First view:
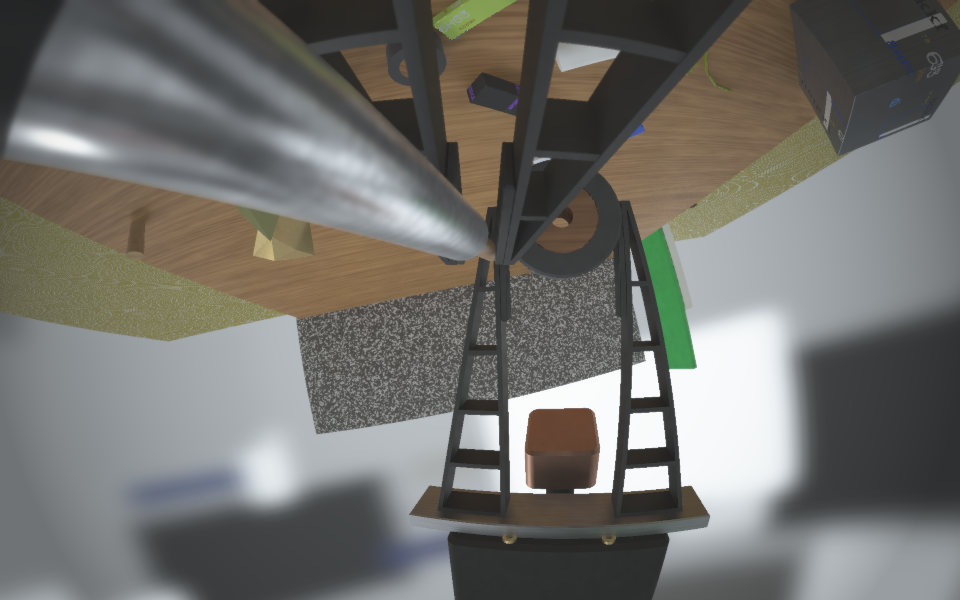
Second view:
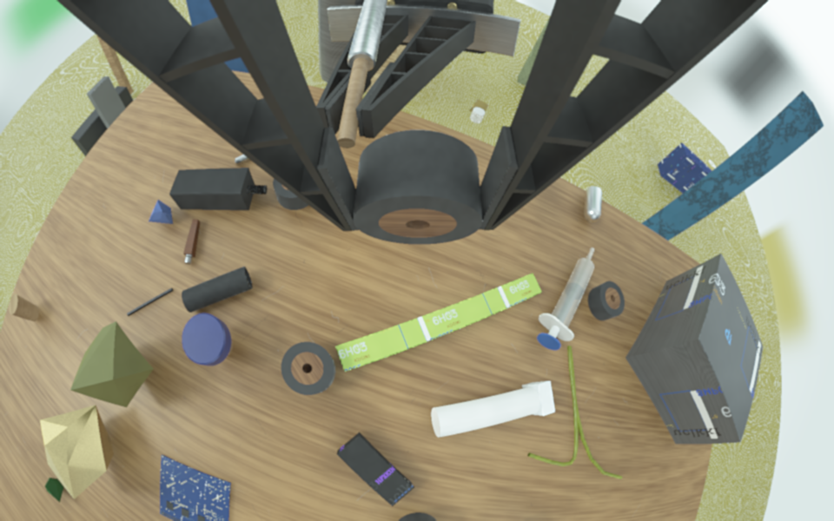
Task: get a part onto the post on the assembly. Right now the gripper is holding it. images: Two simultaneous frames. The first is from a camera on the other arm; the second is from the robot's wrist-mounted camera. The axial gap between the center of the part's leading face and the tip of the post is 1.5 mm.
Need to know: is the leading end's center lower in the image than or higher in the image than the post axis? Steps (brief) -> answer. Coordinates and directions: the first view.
Leading end at x=561, y=215, post at x=491, y=251
Gap along the axis ≈ 1.5 mm
Pushed straight on, it lands at x=561, y=214
Its miss has a component of 36.4 px up in the image
Scale that way ≈ 3.59 px/mm
Offset = 36.4 / 3.59 = 10.1 mm
=> Higher

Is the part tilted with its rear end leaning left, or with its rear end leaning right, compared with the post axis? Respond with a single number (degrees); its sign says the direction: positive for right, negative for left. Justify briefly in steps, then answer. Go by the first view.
Leading end at x=561, y=215
10 mm back along its center line: x=560, y=222
If it were straight, that would be at x=559, y=222
The difference has a component of 0.3 px right
At about 3.25 px/mm, that's 0.3 / 3.25 = 0.1 mm
Its rear end leans asin(0.1 / 10) = 1° that way, so its leading end points left
=> 1

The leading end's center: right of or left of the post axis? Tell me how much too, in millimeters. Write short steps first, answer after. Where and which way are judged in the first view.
Leading end at x=561, y=215, post at x=491, y=251
Gap along the axis ≈ 1.5 mm
Pushed straight on, it lands at x=561, y=214
Its miss has a component of 70.9 px right
Scale that way ≈ 3.63 px/mm
Offset = 70.9 / 3.63 = 19.5 mm
=> Right, 19.5 mm
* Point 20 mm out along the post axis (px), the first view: x=500, y=257
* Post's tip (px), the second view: x=346, y=143
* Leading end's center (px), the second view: x=418, y=164
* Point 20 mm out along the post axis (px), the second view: x=336, y=208
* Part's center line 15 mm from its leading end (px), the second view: x=417, y=210
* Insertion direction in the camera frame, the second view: [0.02, -0.97, 0.25]
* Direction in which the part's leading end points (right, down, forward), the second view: [0.01, -0.97, 0.26]
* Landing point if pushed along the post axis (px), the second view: x=418, y=160

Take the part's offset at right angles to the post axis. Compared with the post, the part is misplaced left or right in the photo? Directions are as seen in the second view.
Right

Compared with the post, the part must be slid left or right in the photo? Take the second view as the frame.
Left
